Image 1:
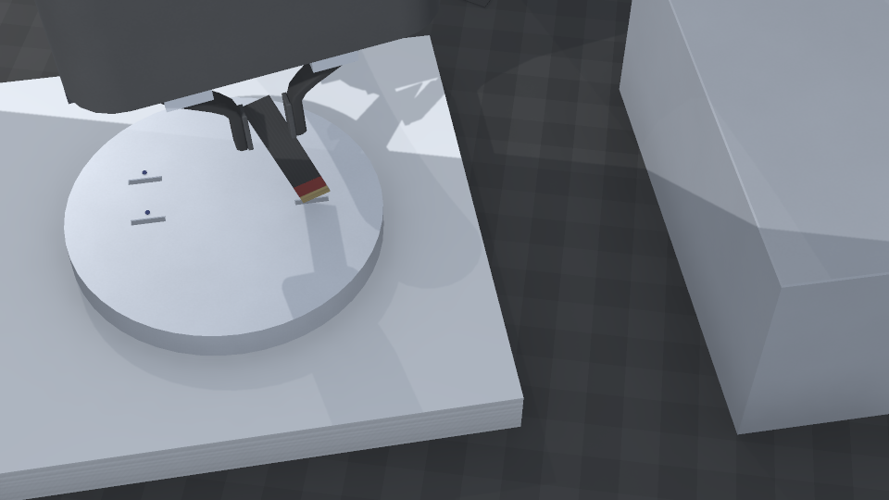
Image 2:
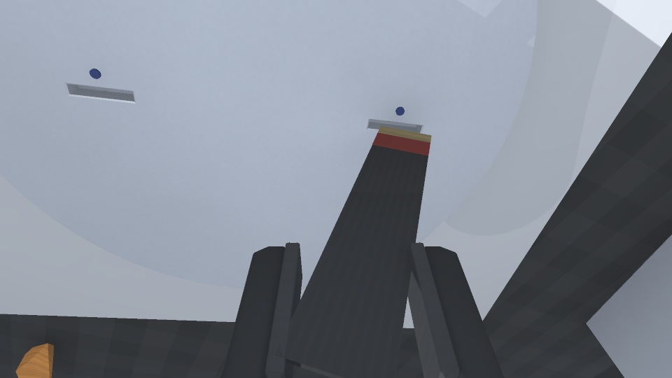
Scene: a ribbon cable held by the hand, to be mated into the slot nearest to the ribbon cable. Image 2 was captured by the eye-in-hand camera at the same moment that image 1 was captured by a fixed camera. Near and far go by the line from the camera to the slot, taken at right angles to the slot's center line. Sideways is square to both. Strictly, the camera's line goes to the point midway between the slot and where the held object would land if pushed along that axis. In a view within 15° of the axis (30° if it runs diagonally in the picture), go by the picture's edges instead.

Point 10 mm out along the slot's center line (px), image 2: [404, 148]

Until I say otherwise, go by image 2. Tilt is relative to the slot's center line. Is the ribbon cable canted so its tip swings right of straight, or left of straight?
Right

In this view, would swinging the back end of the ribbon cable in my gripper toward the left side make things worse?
Yes
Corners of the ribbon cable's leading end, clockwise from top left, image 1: [302, 201], [329, 189], [330, 191], [303, 203]

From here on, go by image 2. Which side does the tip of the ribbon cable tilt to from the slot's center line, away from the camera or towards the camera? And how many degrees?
Away, 12.0 deg

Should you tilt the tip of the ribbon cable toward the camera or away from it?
toward
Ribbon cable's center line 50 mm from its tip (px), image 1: [265, 117]
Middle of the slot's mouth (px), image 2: [395, 127]

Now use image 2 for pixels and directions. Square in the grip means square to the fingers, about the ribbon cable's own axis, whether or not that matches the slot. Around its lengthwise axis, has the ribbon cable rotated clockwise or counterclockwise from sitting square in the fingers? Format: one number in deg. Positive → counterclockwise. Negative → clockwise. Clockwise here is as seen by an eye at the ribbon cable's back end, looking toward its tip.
-4.6
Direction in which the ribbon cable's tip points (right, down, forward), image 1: [0.31, 0.56, 0.77]
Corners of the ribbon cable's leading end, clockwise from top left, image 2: [380, 125], [431, 135], [430, 140], [380, 130]
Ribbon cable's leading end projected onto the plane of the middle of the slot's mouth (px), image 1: [316, 199]
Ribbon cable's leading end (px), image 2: [405, 132]
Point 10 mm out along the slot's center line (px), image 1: [310, 183]

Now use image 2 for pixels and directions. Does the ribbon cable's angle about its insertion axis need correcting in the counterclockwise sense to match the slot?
No.

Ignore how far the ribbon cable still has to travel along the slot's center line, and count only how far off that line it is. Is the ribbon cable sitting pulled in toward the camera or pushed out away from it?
Pushed out away from the camera, 1.2 mm.
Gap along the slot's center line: 2.2 mm
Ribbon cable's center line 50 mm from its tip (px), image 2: [354, 299]
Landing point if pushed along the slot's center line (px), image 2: [403, 128]
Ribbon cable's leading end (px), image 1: [316, 196]
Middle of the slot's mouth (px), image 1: [311, 200]

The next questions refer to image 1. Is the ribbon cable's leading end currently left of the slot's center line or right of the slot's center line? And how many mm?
Right, 2.0 mm
